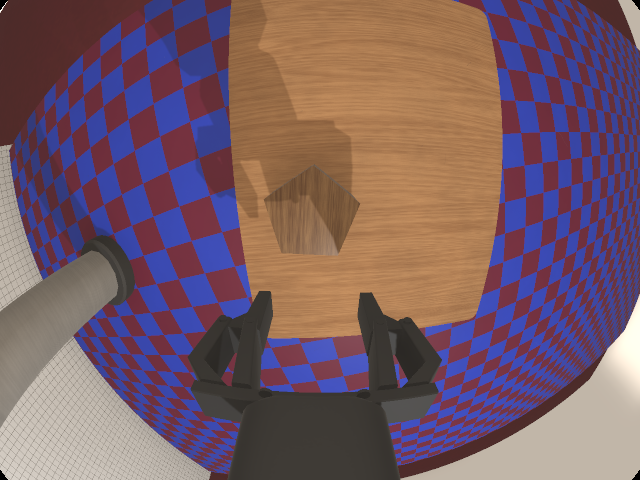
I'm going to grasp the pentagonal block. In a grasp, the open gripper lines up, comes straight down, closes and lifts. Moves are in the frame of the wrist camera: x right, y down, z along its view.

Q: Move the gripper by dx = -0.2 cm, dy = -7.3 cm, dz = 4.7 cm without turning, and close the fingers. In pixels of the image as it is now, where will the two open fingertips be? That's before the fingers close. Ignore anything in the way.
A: (280, 201) and (347, 202)

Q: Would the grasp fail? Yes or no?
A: Yes

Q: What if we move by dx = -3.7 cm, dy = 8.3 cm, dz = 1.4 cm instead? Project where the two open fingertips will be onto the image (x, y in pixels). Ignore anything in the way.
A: (237, 391) and (305, 396)
